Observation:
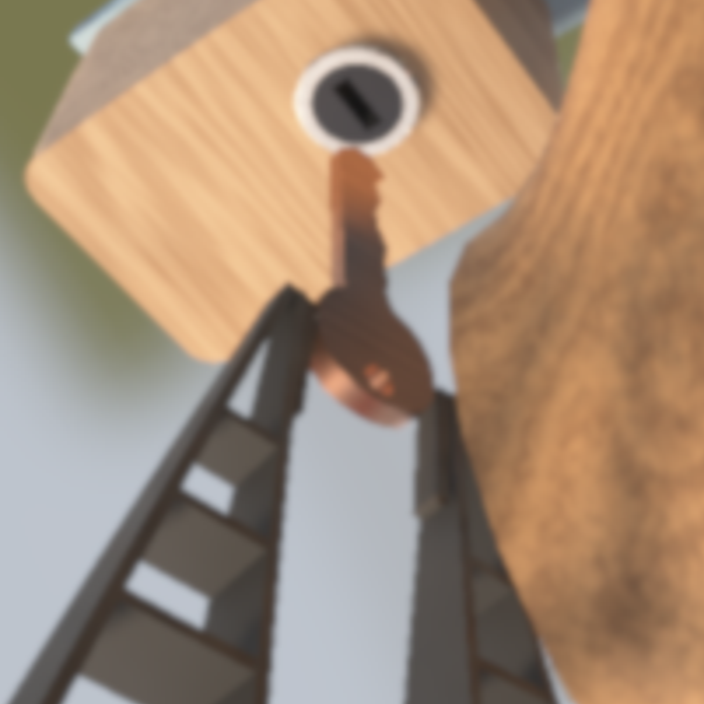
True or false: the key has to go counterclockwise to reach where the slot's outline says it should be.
False.
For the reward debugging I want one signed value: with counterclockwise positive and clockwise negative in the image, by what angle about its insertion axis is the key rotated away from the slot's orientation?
14°
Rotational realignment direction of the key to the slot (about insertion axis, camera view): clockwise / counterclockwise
clockwise
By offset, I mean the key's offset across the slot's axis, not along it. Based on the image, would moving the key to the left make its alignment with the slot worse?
No
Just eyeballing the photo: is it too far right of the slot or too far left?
It's too far right.
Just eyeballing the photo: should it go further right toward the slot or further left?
It should go further left.
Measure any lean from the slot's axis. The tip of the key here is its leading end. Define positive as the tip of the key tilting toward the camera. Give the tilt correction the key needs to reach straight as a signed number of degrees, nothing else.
-4
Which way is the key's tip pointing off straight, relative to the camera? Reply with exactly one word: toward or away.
toward
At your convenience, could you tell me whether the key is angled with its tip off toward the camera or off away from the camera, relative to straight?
Toward
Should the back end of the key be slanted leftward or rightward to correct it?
It should be slanted leftward.
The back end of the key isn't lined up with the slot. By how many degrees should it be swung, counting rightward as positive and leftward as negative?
-5°
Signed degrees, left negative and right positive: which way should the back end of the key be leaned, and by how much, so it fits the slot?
-5°
